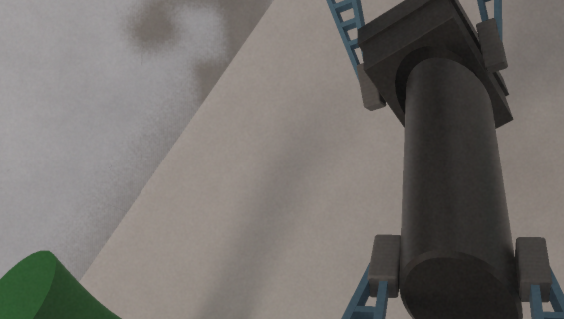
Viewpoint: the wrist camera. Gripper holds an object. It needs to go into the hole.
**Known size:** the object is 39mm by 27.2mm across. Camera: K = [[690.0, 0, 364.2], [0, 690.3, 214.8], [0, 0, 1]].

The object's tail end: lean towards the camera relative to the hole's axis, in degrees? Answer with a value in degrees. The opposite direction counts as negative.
-1

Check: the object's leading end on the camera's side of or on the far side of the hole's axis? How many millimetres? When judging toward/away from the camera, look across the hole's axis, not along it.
Camera's side, 3.6 mm

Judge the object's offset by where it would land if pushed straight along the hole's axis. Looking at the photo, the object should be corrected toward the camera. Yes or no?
No

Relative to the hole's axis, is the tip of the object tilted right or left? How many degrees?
Right, 5°

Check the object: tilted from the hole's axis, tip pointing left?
No

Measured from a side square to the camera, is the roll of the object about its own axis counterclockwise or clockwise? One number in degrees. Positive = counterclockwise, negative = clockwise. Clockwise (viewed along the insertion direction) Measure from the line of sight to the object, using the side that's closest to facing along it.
27

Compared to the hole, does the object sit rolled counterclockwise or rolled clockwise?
Counterclockwise

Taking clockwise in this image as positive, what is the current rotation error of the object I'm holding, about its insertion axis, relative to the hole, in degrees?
-2°

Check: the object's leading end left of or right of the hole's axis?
Right

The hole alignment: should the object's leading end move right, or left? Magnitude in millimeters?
Left, 2.7 mm

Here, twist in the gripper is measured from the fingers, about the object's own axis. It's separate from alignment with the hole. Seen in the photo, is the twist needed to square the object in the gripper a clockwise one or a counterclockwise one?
It's a clockwise twist.
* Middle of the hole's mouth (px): x=440, y=95
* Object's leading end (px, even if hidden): x=449, y=102
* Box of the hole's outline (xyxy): [395, 46, 485, 140]
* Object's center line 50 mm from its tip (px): x=454, y=189
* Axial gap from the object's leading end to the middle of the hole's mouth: 12.6 mm
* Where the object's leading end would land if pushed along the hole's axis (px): x=445, y=85
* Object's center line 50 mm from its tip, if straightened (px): x=467, y=183
